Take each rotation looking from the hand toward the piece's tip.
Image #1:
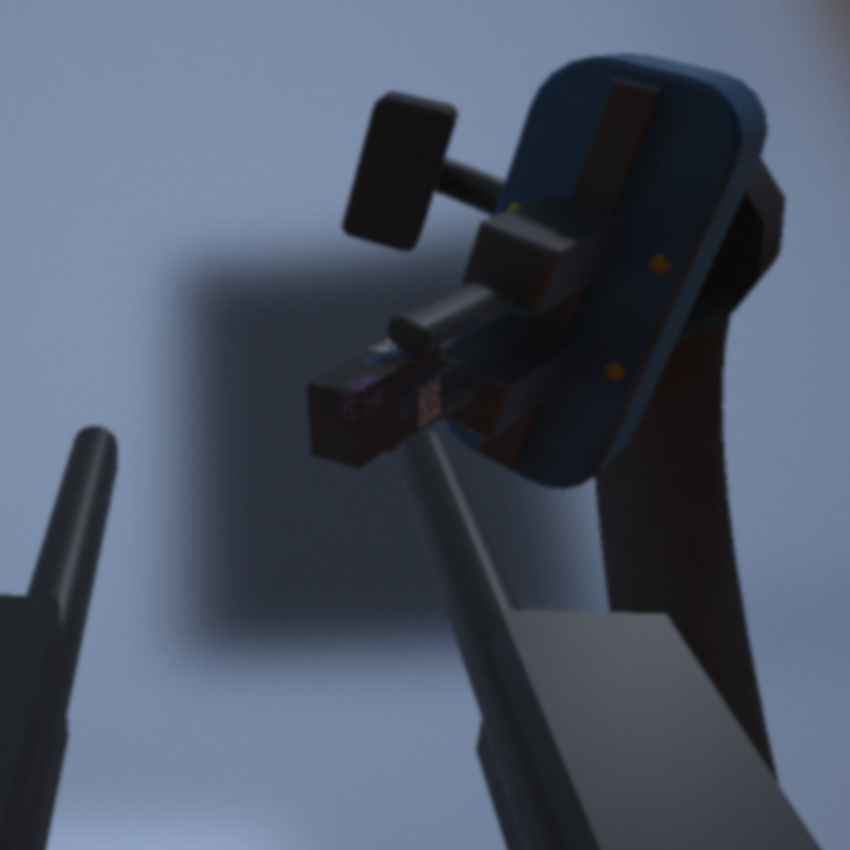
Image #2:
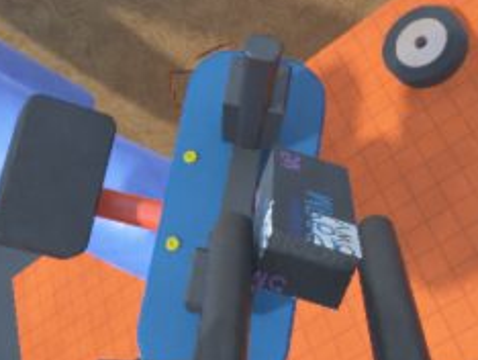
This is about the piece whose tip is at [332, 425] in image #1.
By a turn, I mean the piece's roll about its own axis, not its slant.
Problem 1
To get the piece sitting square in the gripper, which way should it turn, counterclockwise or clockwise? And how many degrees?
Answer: 18° counterclockwise
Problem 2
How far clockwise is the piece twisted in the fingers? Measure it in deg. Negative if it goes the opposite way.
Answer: 18
